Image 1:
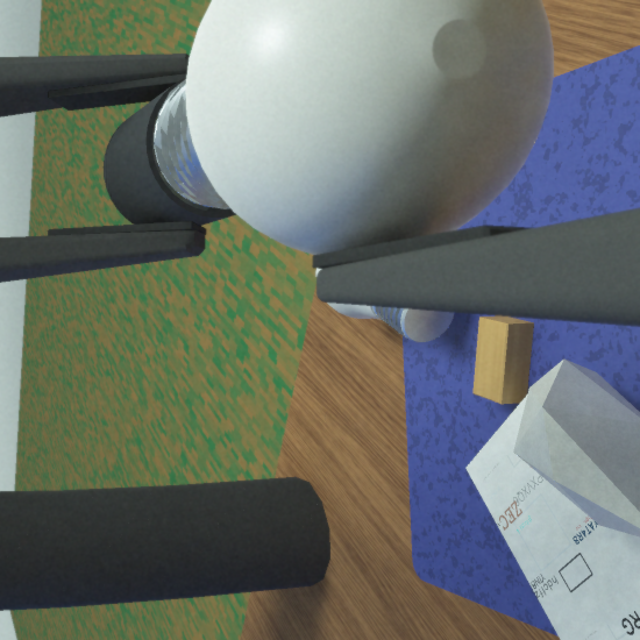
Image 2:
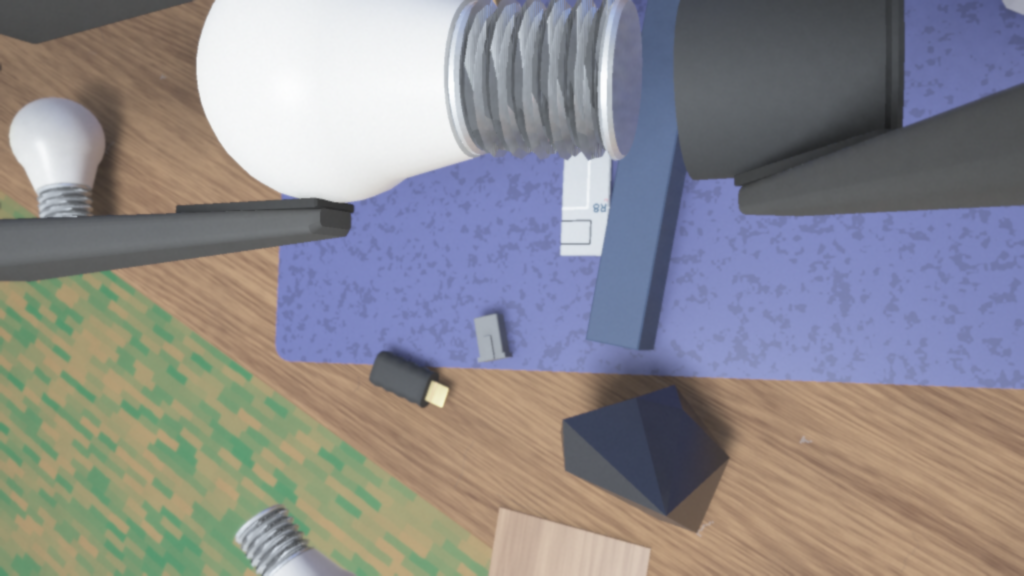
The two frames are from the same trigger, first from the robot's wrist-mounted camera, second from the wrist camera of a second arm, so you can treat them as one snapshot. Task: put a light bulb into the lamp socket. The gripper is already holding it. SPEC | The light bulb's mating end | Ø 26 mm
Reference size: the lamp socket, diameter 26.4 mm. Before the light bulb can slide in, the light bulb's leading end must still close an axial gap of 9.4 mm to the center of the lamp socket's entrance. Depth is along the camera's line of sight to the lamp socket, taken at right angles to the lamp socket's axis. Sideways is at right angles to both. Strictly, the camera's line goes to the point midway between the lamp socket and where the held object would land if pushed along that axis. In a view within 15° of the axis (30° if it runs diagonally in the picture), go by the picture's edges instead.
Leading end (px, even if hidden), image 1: (217, 141)
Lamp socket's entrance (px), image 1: (214, 145)
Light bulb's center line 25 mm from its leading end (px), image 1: (270, 121)
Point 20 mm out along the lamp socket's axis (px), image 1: (261, 121)
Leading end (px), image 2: (628, 79)
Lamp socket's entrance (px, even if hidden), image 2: (692, 88)
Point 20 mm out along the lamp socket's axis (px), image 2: (571, 100)
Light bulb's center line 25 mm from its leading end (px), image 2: (480, 79)
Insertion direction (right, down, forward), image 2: [0.92, 0.00, -0.39]
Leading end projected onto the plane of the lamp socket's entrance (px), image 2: (688, 73)
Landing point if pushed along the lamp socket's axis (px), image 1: (197, 151)
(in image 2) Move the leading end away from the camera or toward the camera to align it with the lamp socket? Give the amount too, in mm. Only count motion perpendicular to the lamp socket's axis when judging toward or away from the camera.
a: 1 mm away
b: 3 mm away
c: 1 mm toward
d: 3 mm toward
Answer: b
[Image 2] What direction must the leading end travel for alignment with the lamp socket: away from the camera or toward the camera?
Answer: Away
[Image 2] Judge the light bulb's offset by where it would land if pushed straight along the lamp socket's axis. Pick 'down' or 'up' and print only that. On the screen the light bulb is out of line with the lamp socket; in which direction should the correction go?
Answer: down
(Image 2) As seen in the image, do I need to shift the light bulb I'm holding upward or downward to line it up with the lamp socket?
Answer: downward
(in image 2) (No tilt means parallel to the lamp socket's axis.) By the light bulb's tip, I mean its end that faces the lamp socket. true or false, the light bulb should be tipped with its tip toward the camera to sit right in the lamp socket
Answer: true
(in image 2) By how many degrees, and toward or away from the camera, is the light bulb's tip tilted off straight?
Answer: 3 degrees, away from the camera.
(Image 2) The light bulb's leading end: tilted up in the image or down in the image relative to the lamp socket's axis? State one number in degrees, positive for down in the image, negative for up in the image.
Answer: 6
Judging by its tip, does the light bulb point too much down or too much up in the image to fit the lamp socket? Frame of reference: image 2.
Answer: down
